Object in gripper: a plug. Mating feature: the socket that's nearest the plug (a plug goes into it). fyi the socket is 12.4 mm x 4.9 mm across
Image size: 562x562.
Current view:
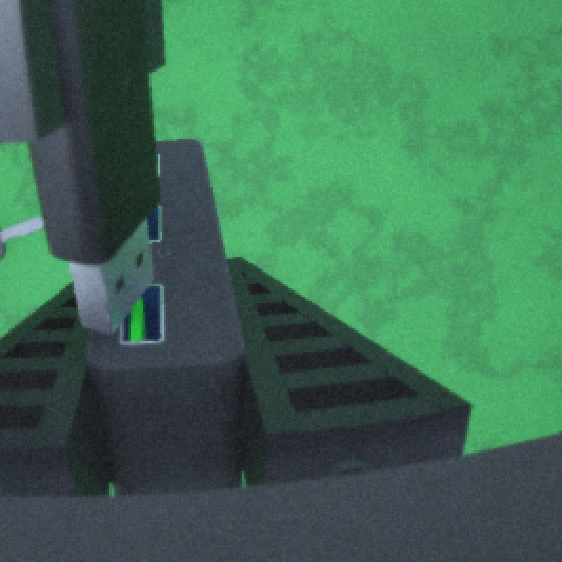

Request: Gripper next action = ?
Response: Swing the plug's back end 6 degrees further from the camera, pivoting on its tip. Roll it 26 degrees anticlockwise, as seen from its back end. Move the plug 2.9 mm to the right. Then slide it straight in.

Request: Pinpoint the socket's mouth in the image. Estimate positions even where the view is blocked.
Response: (142, 312)

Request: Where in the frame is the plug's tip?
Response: (119, 302)

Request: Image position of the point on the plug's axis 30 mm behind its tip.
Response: (88, 83)

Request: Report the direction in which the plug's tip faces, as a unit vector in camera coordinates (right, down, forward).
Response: [0.07, 0.85, 0.52]

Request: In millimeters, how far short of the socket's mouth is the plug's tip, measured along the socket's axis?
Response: 1.9 mm

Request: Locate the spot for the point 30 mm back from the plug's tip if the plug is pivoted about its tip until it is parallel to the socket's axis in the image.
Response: (91, 75)

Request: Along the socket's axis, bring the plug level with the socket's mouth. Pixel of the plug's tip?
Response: (120, 314)

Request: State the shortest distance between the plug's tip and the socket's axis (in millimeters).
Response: 2.9 mm
